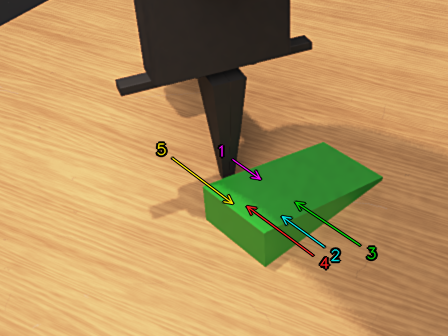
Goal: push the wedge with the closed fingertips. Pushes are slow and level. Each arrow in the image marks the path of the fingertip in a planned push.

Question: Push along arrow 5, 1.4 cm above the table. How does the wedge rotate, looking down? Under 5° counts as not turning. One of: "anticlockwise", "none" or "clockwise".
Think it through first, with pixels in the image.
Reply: The push goes from [172, 158] to [232, 203].
In the image, it goes mostly right.
The center of mass is at [281, 199]. Projected to the push's height, it's at [281, 193].
The push's line passes below the center of mass.
Pushing right, below the center of mass, turns it counterclockwise.
Answer: anticlockwise
